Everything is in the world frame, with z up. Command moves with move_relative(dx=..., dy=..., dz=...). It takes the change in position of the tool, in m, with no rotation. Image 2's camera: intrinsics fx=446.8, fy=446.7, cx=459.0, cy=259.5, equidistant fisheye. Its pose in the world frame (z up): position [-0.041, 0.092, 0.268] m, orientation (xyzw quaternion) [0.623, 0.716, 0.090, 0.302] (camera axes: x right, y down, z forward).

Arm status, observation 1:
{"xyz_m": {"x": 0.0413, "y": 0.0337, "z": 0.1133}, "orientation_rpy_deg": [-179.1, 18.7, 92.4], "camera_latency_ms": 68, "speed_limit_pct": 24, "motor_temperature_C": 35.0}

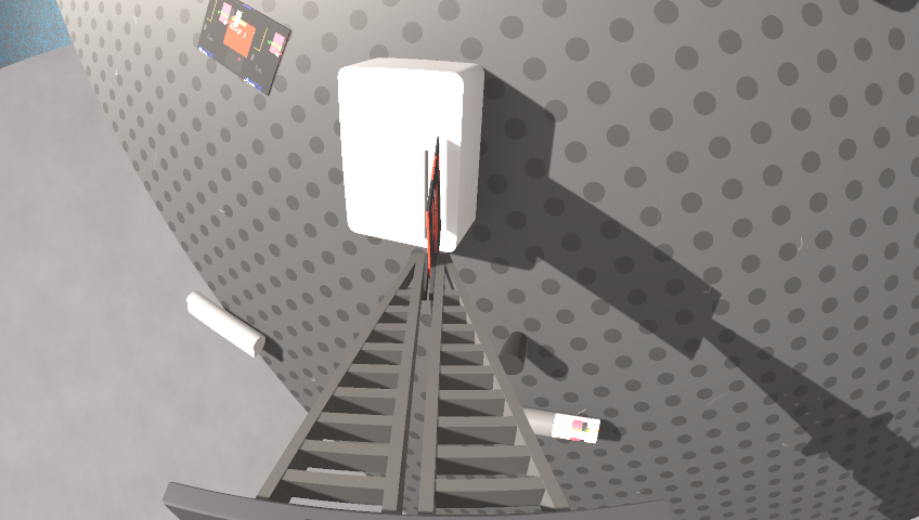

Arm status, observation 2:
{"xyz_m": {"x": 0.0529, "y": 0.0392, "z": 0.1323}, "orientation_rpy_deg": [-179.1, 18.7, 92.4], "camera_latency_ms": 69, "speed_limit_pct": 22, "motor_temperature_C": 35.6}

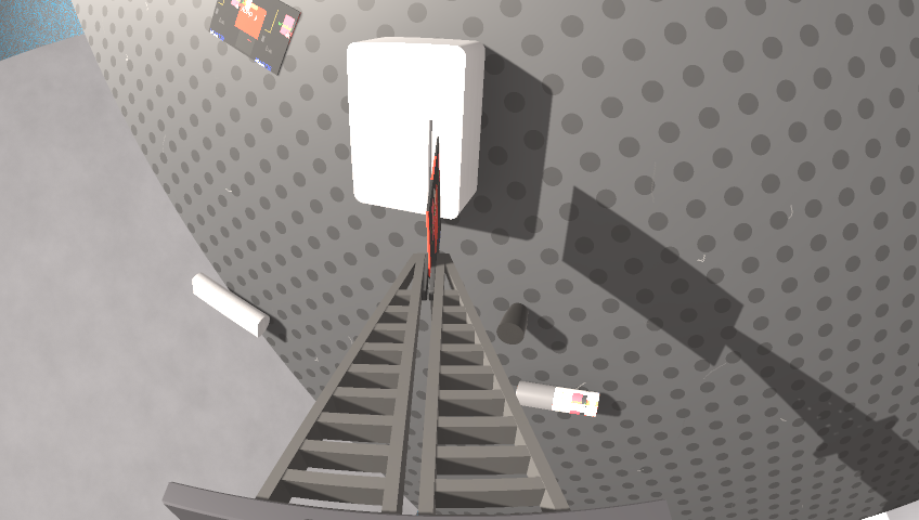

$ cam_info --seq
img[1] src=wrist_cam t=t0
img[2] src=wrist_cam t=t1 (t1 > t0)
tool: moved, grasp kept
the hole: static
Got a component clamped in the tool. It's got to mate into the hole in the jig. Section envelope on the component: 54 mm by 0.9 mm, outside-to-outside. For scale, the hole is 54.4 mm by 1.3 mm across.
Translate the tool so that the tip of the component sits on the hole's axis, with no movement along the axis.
move_relative(dx=-0.0012, dy=-0.0141, dz=0.0000)
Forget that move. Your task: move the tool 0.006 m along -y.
move_relative(dx=0.0000, dy=-0.0060, dz=0.0000)
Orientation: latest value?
[-179.1, 18.7, 92.4]
